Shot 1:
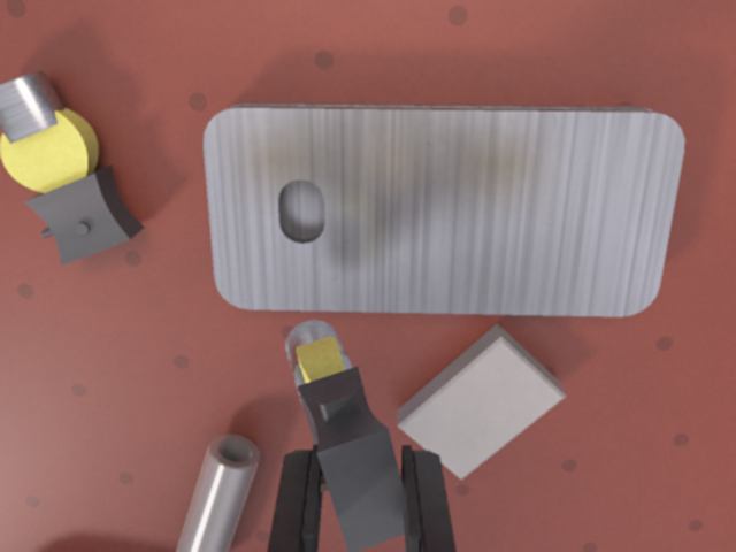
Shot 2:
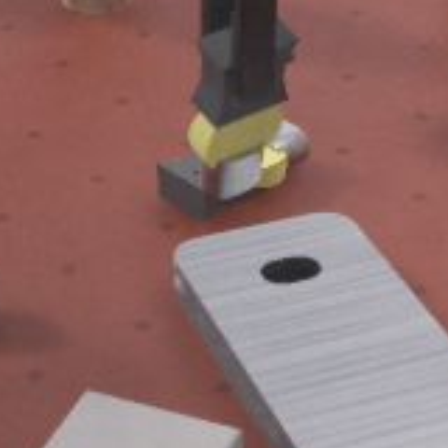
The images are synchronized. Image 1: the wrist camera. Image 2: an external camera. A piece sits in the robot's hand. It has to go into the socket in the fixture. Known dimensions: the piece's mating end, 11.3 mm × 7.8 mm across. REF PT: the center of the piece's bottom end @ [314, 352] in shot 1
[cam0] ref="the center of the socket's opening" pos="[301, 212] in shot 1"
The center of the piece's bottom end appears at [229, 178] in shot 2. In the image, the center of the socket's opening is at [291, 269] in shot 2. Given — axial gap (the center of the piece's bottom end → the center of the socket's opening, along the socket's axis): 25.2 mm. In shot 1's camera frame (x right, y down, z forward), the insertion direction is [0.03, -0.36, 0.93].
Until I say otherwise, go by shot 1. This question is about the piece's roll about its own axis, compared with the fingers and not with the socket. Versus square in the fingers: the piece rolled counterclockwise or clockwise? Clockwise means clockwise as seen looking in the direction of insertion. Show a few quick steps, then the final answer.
Across its tip, its midline runs from [290, 360] to [338, 344]
Square in the fingers, that would run from [289, 355] to [339, 349]
So it's rolled about 13° counterclockwise
Answer: Counterclockwise
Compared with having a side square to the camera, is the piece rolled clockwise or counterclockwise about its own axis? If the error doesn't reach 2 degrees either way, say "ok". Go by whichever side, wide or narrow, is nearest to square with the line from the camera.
Clockwise
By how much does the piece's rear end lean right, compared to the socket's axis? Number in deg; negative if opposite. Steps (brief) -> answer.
Tip at [314, 352]
30 mm back along its center line: [364, 485]
If it were straight, that would be at [283, 487]
The difference has a component of 76.8 px right
At about 9.42 px/mm, that's 76.8 / 9.42 = 8.2 mm
Its rear end leans asin(8.2 / 30) = 16° that way, so its tip points left
Answer: +16
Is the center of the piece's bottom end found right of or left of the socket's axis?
Right
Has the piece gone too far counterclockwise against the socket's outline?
Yes
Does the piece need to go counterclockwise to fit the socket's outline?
No
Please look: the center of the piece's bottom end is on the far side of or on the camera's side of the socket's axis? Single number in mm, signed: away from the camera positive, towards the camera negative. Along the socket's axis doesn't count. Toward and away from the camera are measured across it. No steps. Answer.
+12.0
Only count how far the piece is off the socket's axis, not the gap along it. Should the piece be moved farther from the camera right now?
No
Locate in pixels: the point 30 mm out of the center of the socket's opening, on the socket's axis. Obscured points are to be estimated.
[273, 274]
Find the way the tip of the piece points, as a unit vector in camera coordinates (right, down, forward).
[-0.25, -0.37, 0.90]
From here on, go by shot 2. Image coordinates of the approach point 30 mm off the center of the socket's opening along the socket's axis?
[295, 126]
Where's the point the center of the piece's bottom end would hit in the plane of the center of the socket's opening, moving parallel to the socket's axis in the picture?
[228, 299]
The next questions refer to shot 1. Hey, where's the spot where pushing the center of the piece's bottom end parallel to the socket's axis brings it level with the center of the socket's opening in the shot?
[329, 287]
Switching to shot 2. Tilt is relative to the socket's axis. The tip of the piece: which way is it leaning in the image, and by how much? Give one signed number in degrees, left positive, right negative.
6°
